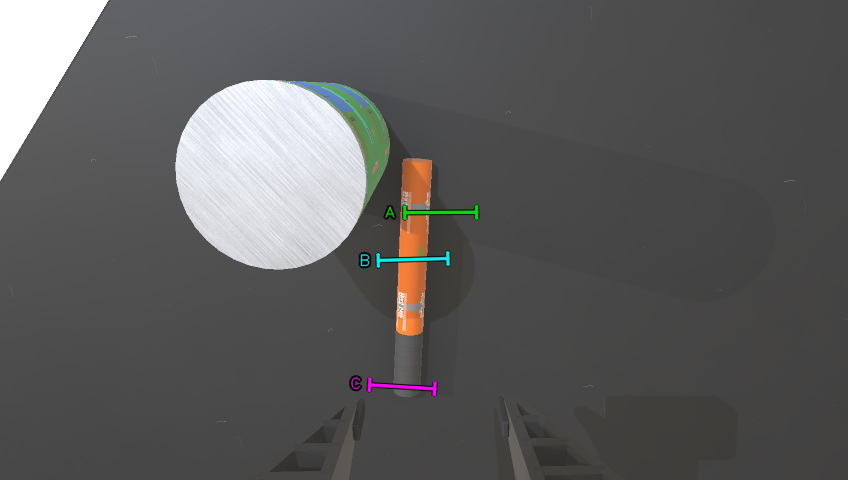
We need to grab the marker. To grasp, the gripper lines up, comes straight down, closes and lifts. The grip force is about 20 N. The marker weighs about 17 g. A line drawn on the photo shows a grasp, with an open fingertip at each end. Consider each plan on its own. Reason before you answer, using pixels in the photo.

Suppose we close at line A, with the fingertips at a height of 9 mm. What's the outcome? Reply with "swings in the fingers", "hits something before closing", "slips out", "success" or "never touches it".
Open fingertips: [404, 212] and [476, 212]
Way in: a finger hits the can at [328, 253].
Answer: hits something before closing

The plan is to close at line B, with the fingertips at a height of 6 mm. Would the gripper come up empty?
Open fingertips: [378, 260] and [447, 258]
Way in: clear.
The fingers overlap it by 10 mm from their tips.
Width at the pads: 16 mm
Once gripped, the pads press on it about 5° from head-on.
Weight: about 17 g
Center of mass: [411, 282], 13 mm horizontally from the middle of where it's gripped
The pads can hold that.
Answer: No.
